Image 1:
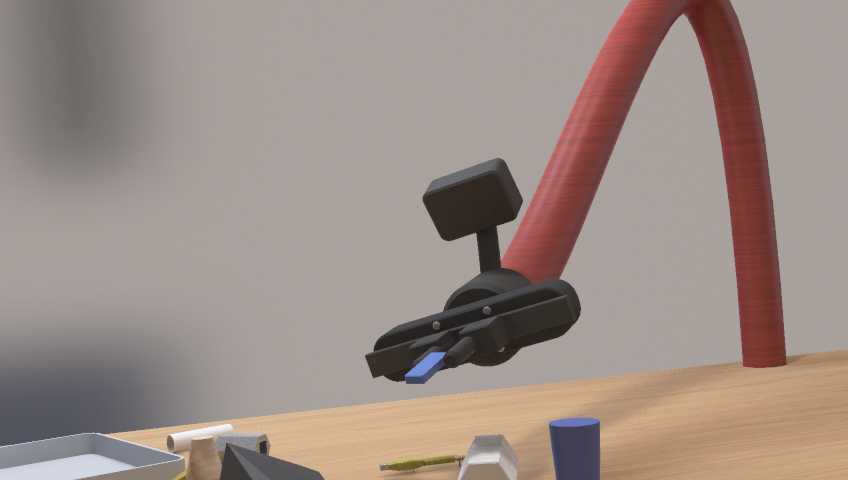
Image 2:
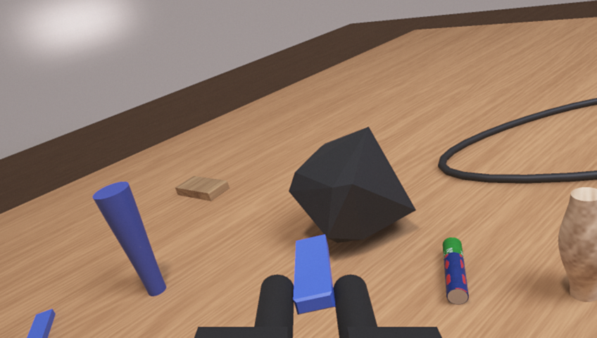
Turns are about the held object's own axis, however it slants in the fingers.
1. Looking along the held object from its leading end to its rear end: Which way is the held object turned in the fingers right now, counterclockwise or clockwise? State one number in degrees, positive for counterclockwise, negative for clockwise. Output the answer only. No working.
-14

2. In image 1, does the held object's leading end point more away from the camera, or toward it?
toward

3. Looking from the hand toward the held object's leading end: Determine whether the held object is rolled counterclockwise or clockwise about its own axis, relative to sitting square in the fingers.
counterclockwise

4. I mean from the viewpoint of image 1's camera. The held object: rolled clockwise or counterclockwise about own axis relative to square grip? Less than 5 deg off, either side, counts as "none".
clockwise
